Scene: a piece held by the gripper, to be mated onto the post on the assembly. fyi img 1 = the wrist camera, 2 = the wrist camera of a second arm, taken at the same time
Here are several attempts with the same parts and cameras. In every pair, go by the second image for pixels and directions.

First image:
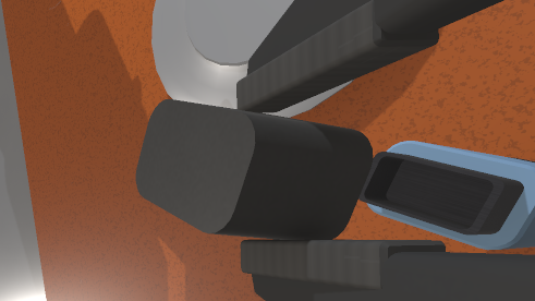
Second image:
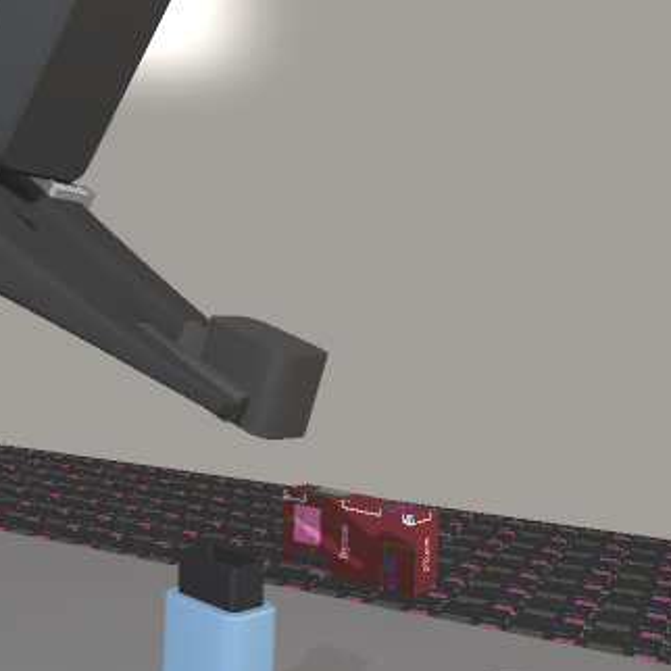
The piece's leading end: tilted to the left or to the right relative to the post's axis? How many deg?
13° left
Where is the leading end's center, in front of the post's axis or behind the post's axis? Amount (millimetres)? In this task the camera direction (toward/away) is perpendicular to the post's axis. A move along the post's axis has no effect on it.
4.4 mm in front

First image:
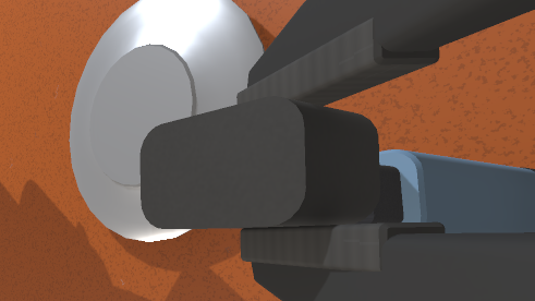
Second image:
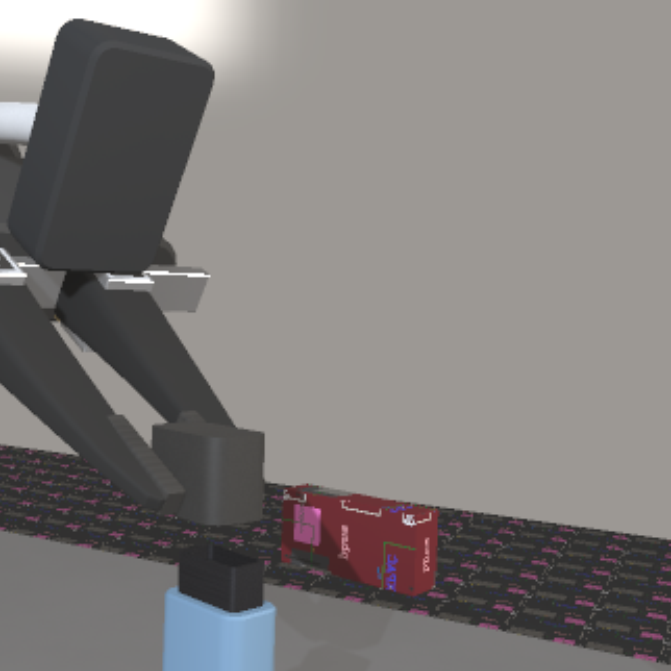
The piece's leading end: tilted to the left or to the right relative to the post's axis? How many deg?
0°
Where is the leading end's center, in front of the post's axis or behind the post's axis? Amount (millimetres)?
1.0 mm in front

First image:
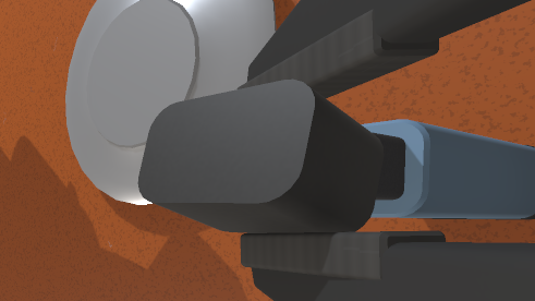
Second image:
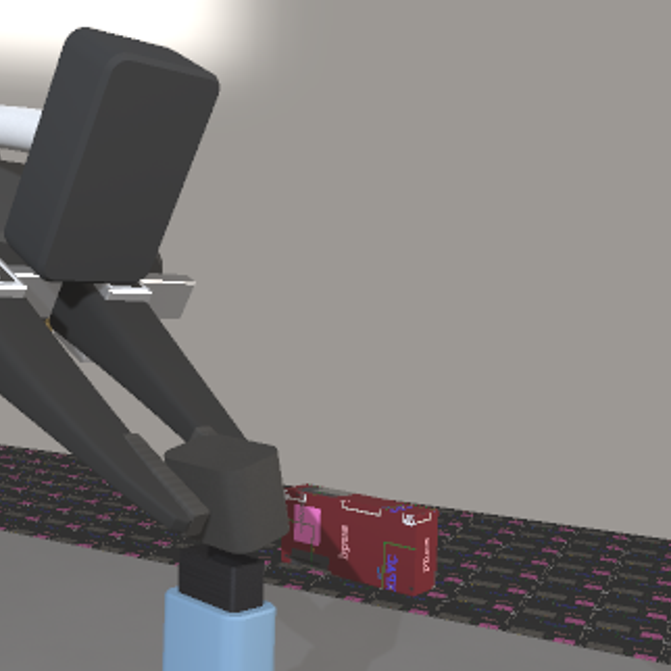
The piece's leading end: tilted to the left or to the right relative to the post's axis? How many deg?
11° right
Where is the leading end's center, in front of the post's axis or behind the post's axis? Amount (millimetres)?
1.7 mm behind

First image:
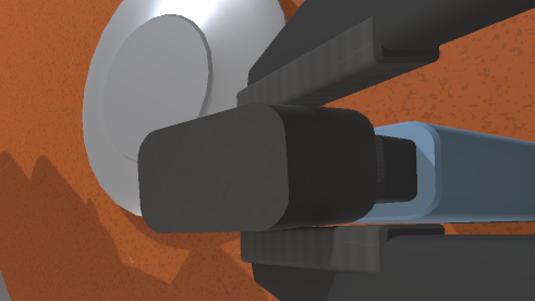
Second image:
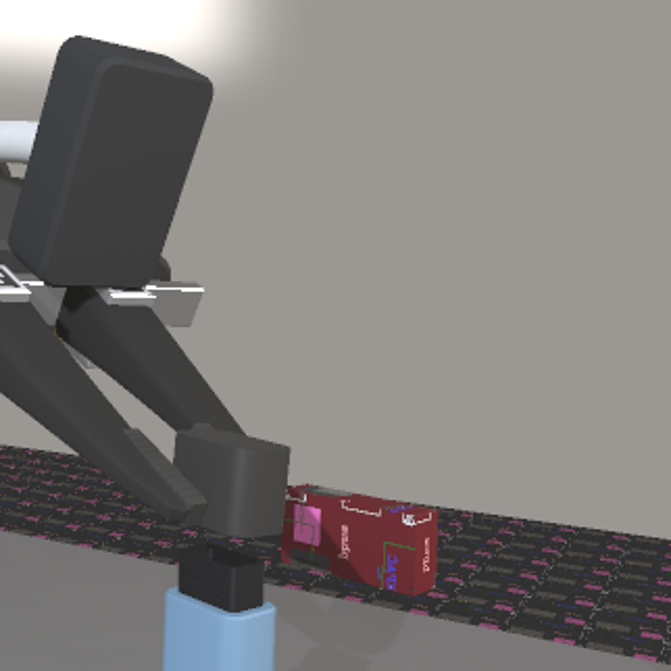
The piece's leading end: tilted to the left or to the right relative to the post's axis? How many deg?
4° left
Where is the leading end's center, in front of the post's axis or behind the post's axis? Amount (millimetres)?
0.1 mm in front
